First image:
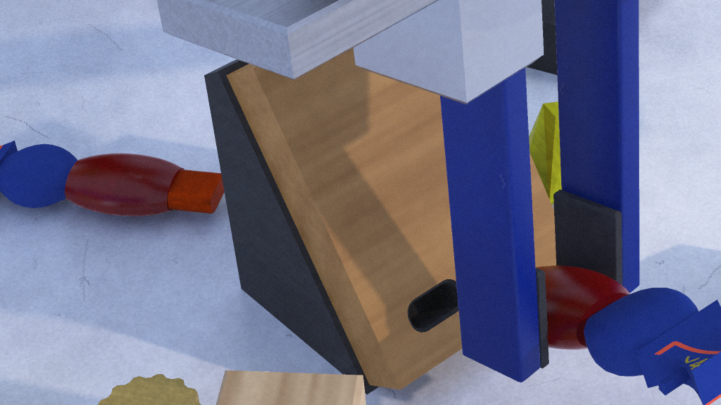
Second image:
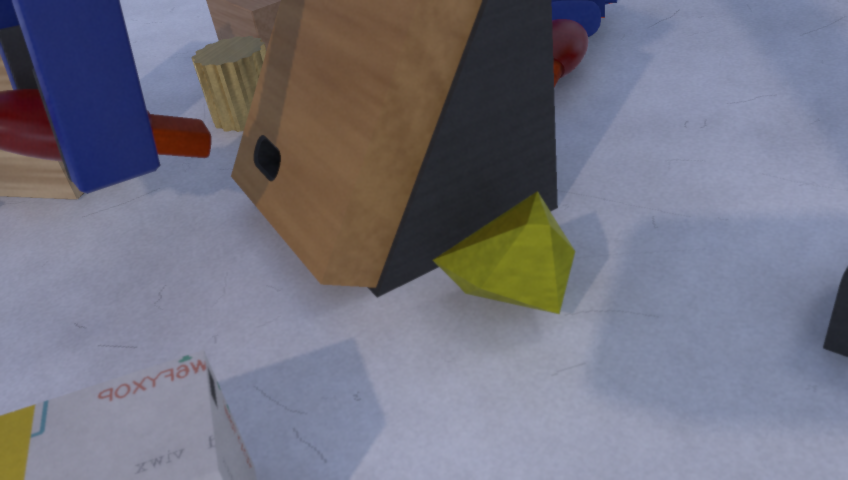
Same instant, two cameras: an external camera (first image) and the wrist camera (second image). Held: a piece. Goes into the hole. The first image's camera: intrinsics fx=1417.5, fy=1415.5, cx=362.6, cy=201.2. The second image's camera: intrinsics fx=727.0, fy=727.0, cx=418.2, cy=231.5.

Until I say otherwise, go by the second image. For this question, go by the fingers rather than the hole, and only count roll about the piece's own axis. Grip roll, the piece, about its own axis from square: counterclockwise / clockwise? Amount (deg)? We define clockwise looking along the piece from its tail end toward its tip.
Counterclockwise, 1°
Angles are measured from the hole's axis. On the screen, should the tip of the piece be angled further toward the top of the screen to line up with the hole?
No
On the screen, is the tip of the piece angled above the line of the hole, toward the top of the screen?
Yes
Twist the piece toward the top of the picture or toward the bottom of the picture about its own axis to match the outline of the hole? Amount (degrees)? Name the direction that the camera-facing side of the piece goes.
0°
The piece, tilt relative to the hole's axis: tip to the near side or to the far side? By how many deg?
Near side, 7°
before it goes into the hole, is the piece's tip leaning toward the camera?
yes
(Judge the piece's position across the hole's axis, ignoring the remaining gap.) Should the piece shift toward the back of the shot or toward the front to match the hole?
Toward the back
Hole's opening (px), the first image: [435, 305]
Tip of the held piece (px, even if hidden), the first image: [489, 284]
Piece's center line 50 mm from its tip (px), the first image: [691, 346]
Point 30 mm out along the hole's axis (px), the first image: [541, 311]
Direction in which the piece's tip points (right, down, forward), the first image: [-0.47, -0.11, 0.88]
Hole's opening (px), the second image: [266, 157]
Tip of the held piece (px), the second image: [204, 138]
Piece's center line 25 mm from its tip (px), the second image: [35, 123]
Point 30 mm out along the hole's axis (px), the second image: [92, 128]
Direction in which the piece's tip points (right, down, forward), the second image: [0.87, 0.03, 0.50]
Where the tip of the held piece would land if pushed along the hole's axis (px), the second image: [277, 151]
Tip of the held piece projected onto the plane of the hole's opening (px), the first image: [444, 283]
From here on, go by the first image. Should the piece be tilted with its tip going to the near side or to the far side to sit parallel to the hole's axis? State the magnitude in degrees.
Near side, 1°
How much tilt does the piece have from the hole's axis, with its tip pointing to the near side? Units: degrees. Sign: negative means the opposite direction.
-1
